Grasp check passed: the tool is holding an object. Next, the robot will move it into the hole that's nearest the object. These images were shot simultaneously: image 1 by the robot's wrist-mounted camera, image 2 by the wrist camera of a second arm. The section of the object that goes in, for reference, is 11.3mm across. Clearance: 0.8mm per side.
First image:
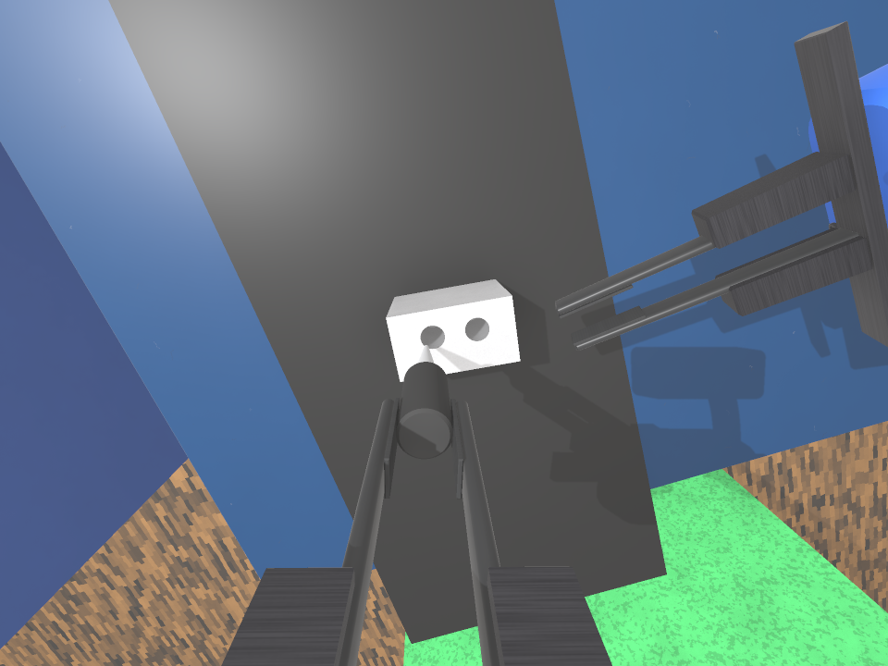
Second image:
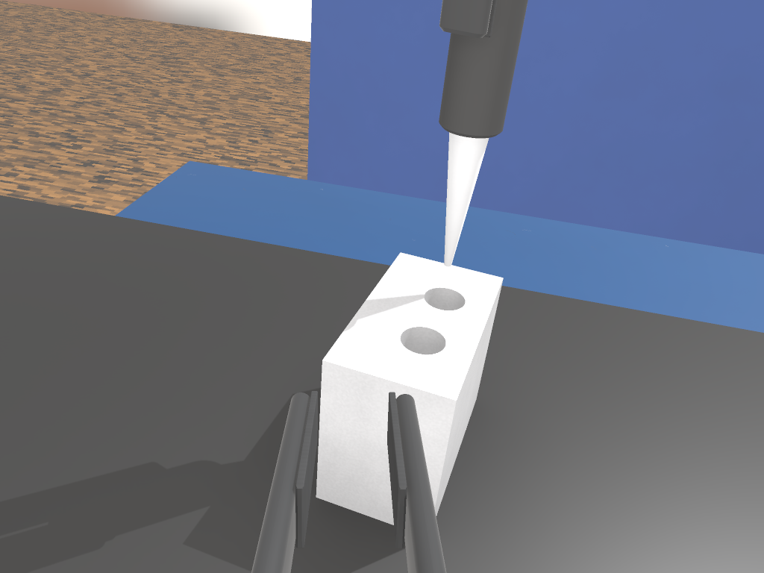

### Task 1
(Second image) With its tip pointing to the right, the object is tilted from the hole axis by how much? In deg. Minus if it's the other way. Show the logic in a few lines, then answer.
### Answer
Tip at (447, 264)
50 mm back along its center line: (474, 102)
If it were straight, that would be at (474, 102)
The difference has a component of 0.0 px to the left
At about 3.78 px/mm, that's 0.0 / 3.78 = 0.0 mm
Its rear end leans asin(0.0 / 50) = 0° that way
=> 0
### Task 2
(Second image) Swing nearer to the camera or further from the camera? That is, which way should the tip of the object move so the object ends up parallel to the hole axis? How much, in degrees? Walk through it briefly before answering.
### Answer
Tip at (447, 264)
50 mm back along its center line: (474, 102)
If it were straight, that would be at (474, 102)
The difference has a component of 0.0 px further from the camera
At about 1.0 px/mm, that's 0.0 / 1.0 = 0.0 mm
Its rear end leans asin(0.0 / 50) = 0° that way
=> 0°
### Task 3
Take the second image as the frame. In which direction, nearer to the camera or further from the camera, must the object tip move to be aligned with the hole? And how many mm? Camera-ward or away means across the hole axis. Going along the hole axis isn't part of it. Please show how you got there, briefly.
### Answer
The second image: tip at (447, 264), hole at (444, 298)
The first image: tip at (426, 347), hole at (432, 337)
Let g be the gap along the axis, d the offset away from the second image's camera, and s the offset to the right in the second image
s ≈ -0.8 mm
In the second image it looks 10.5 mm out along the axis: 0.85 g + 0.53 d = 10.5
In the first image it looks -3.3 mm across the axis (right is positive): -0.95 d - 0.32 s = -3.3
Solving: g = 10.0 mm, d = 3.7 mm
=> Nearer, 3.7 mm
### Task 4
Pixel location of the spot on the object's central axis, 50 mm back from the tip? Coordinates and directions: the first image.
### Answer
(425, 388)
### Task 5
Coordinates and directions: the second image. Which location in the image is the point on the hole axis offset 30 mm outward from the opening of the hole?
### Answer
(459, 211)
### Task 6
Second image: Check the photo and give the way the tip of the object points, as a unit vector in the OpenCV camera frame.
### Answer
[-0.09, 0.84, 0.53]
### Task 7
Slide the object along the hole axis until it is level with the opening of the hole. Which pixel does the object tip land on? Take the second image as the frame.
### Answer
(443, 292)
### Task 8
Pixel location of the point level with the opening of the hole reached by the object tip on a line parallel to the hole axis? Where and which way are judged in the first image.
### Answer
(426, 341)
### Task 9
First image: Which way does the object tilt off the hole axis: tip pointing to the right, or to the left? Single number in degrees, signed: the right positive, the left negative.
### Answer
0
